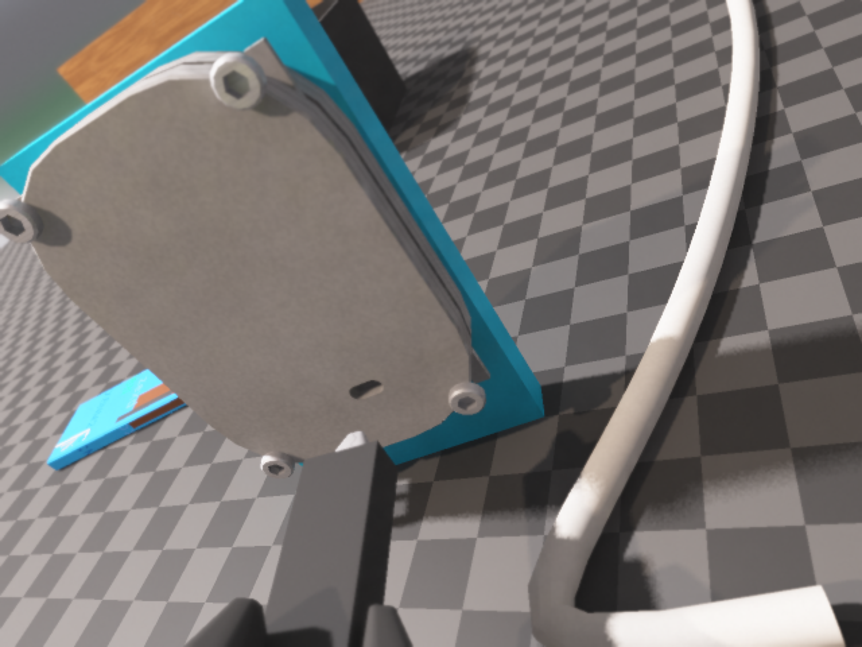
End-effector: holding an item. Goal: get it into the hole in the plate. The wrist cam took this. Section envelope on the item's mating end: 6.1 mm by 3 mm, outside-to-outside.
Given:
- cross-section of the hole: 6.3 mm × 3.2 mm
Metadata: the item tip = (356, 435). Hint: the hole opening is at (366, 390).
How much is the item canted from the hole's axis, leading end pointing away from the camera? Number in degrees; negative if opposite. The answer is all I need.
0.0

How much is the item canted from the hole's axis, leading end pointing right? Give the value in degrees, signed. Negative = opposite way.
0.0

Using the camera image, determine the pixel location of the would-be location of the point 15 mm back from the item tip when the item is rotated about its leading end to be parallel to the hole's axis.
(341, 520)

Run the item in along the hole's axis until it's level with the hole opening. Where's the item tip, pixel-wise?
(365, 384)

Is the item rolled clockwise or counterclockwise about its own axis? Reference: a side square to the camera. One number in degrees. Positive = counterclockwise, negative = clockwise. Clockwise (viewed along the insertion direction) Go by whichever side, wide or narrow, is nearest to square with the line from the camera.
34.8

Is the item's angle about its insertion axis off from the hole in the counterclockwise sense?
No.

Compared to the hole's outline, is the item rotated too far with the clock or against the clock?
with

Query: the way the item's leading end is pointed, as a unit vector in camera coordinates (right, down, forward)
[0.05, -0.63, 0.78]

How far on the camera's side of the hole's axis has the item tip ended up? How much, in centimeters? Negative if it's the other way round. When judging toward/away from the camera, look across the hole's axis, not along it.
0.13

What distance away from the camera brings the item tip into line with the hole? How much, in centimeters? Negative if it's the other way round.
0.13

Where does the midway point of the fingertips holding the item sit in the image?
(319, 637)

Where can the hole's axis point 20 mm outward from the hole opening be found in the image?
(348, 488)

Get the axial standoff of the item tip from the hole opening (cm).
1.12

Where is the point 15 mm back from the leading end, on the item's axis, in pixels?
(341, 520)
